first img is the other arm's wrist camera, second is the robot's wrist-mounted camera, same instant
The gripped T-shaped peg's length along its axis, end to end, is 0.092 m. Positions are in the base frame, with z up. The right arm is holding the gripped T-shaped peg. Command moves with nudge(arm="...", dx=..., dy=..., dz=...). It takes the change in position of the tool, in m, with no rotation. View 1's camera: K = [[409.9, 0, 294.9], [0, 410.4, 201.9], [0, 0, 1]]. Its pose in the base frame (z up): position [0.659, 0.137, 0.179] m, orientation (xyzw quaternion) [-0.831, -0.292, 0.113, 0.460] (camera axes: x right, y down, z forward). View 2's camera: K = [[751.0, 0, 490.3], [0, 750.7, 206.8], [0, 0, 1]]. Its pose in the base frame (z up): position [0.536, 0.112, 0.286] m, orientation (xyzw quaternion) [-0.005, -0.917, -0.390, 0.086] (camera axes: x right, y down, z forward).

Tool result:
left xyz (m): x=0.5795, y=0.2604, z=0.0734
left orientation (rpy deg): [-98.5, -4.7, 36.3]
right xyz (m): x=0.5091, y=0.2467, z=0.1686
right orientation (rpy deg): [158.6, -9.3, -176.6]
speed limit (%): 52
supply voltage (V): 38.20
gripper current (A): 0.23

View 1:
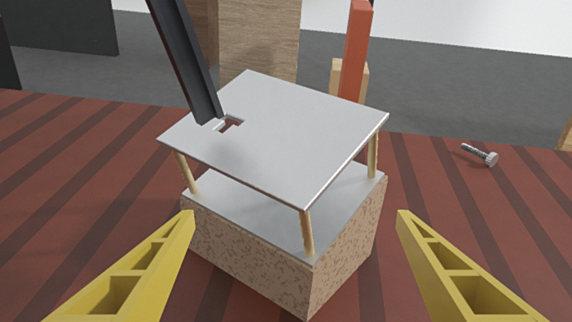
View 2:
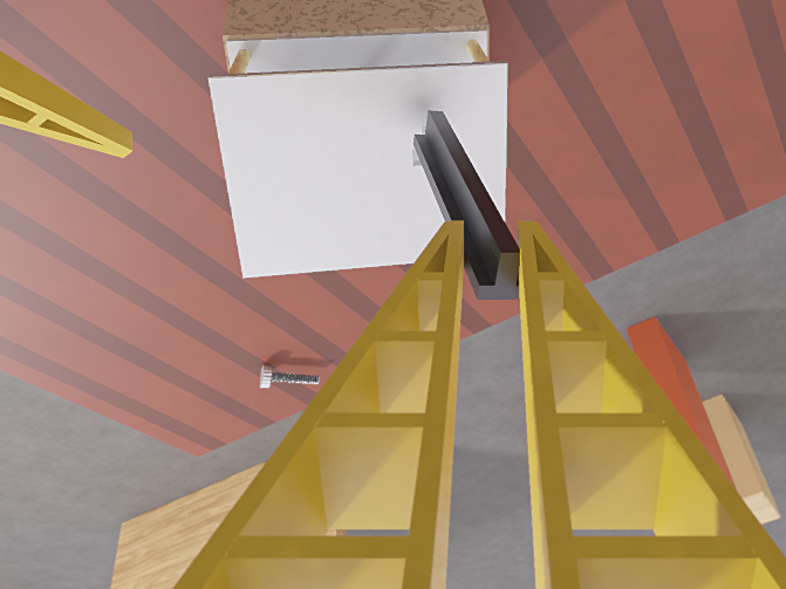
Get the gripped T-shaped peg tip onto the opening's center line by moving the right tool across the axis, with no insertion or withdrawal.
nudge(arm="right", dx=-0.0009, dy=0.0101, dz=0.0034)
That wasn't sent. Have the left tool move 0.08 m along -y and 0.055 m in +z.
nudge(arm="left", dx=0.0000, dy=-0.0800, dz=0.0550)
